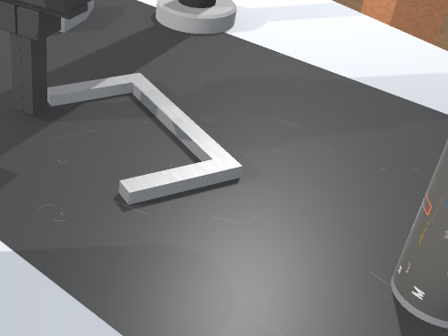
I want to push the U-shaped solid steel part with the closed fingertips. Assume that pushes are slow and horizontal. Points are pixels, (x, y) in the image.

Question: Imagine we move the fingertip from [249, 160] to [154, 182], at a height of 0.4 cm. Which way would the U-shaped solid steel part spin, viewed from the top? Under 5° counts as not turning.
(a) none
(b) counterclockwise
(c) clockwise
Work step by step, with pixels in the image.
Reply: In the image, it goes mostly left.
The center of mass is at [152, 125].
The push's line passes below the center of mass.
Pushing left, below the center of mass, turns it clockwise.
Answer: c
